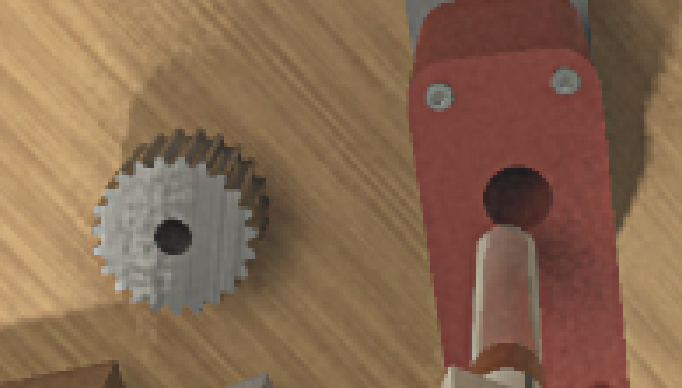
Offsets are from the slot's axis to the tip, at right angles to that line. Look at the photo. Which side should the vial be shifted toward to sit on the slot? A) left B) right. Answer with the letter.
B

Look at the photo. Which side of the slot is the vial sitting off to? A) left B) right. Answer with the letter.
A

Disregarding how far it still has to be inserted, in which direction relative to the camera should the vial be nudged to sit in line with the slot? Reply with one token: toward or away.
toward

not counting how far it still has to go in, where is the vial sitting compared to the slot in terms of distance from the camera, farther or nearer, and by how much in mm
farther, 3.9 mm
